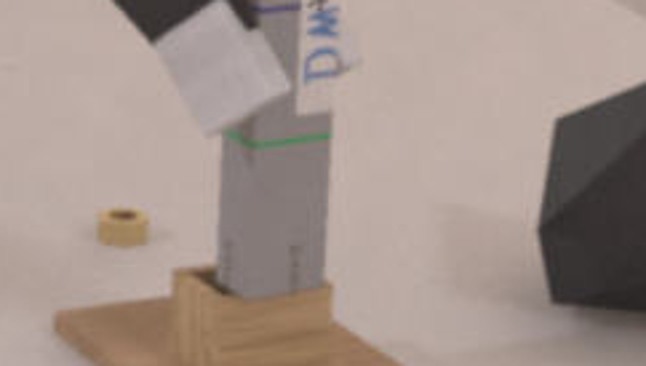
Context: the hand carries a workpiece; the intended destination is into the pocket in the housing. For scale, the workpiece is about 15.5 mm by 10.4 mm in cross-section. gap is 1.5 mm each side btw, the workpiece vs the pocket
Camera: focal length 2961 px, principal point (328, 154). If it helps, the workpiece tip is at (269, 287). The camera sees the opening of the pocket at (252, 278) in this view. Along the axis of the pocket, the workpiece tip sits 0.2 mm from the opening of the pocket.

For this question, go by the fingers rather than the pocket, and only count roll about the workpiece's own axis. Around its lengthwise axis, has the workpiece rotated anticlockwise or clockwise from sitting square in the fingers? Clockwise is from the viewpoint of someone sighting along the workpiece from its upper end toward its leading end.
clockwise
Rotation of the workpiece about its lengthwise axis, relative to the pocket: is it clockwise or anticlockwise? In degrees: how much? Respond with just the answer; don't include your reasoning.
anticlockwise, 5°
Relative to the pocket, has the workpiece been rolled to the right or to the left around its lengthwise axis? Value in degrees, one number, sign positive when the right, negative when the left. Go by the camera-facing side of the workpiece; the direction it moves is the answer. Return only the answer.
5
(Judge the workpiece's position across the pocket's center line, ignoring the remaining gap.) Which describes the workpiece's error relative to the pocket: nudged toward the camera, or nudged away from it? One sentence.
It's nudged toward the camera.
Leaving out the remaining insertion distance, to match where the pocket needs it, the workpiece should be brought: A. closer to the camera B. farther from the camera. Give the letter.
B
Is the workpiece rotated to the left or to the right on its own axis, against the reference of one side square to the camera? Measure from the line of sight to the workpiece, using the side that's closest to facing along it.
right
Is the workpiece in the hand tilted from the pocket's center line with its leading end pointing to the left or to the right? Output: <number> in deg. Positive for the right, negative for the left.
0
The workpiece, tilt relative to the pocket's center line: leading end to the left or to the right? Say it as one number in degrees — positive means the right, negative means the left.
0
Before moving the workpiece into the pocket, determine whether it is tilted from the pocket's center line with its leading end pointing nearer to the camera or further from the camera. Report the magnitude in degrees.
0°
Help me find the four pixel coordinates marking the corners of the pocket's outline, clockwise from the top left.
(188, 272), (281, 260), (317, 283), (222, 296)
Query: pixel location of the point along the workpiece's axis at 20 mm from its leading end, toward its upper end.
(274, 176)
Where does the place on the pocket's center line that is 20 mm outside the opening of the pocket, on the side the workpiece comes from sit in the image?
(257, 168)
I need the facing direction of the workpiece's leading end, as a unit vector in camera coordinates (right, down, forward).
[-0.05, 0.96, 0.29]
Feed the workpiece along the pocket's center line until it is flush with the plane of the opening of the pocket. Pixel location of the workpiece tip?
(269, 288)
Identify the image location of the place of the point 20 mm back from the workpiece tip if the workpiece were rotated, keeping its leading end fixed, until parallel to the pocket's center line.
(274, 176)
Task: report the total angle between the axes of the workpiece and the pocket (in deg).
0°
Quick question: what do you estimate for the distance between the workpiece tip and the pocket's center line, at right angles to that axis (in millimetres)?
5.8 mm
